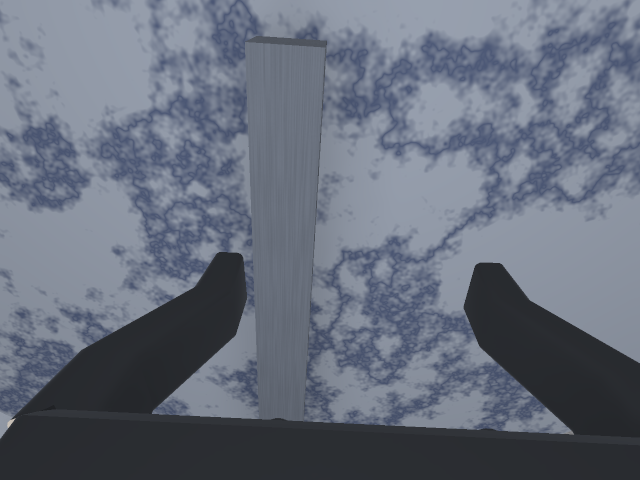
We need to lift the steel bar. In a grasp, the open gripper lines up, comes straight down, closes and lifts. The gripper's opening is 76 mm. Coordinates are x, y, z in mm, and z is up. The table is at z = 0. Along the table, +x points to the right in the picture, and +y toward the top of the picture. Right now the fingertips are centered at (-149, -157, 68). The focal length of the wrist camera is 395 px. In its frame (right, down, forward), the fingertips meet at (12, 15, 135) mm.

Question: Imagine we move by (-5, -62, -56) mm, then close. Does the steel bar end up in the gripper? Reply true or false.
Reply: false
